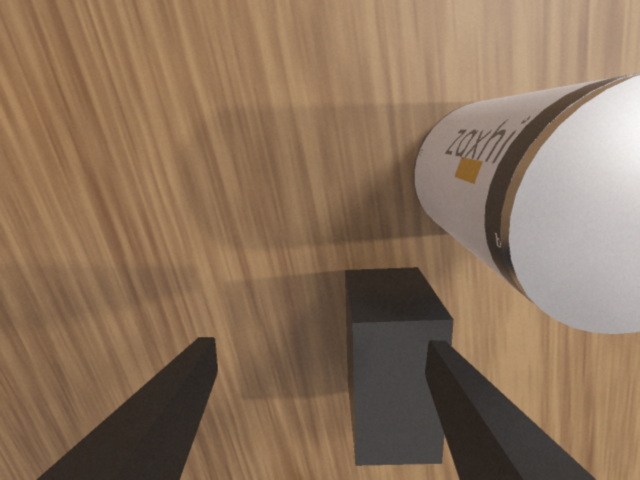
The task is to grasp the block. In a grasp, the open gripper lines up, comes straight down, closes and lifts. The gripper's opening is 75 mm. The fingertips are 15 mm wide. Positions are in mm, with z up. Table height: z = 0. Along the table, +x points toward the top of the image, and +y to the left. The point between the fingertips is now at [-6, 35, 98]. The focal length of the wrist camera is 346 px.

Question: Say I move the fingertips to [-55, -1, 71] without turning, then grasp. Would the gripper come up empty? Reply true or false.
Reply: true
